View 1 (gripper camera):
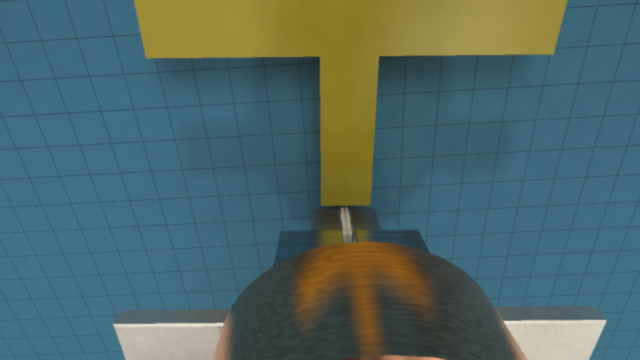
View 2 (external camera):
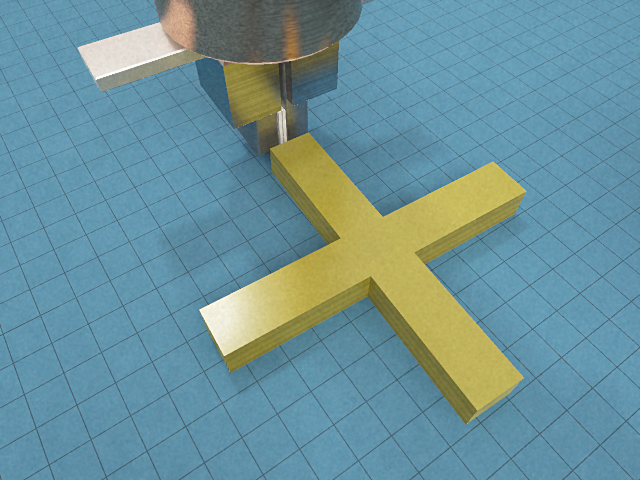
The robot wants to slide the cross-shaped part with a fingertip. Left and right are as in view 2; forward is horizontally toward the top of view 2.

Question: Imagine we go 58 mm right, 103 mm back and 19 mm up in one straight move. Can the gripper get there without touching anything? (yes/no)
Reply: no
